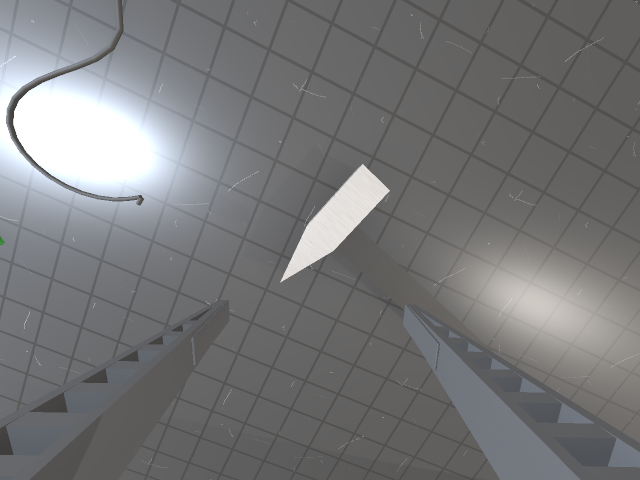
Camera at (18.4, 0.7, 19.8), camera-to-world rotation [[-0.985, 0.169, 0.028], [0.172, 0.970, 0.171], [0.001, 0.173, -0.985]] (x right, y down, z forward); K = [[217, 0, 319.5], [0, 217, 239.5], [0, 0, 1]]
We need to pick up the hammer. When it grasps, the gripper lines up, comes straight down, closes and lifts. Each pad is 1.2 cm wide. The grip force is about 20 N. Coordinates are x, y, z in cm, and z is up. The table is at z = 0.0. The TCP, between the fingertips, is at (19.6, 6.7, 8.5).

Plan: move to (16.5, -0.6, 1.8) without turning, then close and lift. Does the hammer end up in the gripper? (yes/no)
no

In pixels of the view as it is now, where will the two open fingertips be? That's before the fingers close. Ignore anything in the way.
(279, 179) and (401, 183)

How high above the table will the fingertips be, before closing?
1.8 cm

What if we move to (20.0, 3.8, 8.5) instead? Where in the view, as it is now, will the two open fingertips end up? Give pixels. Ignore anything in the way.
(210, 262) and (391, 266)

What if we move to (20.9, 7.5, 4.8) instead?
(235, 297) and (368, 301)

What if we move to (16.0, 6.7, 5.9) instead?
(297, 283) and (442, 287)

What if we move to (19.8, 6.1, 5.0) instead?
(245, 278) and (382, 282)
